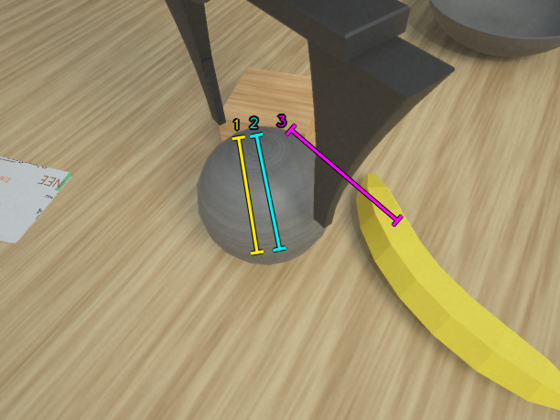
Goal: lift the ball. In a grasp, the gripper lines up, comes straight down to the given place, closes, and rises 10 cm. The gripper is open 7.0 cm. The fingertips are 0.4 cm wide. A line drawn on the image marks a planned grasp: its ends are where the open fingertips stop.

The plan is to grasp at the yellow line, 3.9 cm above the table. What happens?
It's held firmly, and lifts cleanly.
